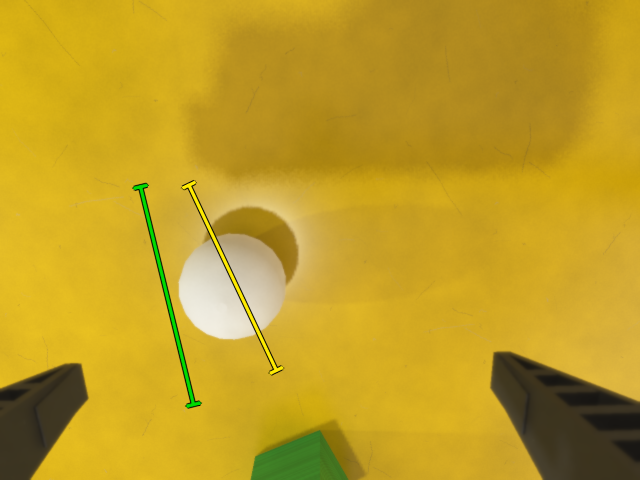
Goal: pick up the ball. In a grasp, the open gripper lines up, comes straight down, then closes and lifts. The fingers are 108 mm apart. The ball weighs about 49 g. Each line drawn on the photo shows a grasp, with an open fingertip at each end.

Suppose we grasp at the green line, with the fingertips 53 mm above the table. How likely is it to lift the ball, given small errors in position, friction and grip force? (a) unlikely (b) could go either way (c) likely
a

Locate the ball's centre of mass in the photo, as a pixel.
(233, 285)
